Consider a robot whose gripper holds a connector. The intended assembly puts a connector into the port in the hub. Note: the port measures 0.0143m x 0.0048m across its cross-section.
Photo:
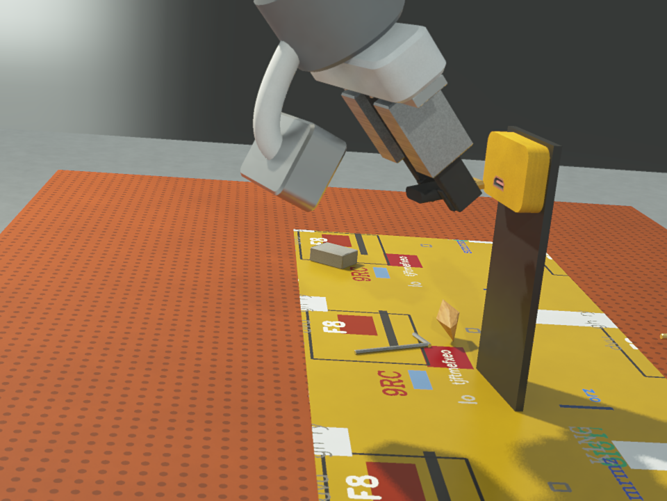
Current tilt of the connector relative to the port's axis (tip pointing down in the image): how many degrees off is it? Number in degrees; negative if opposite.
-11
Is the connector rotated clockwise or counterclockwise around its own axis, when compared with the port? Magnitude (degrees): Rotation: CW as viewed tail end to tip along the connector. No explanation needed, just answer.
counterclockwise, 1°
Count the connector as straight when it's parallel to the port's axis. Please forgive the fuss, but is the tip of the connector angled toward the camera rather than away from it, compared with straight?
No
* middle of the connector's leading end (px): (478, 182)
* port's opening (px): (498, 183)
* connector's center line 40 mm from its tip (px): (417, 194)
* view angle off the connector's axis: 61°
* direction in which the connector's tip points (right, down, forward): [0.92, -0.19, 0.35]
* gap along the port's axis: 13.0 mm
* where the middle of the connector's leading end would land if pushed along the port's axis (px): (499, 183)
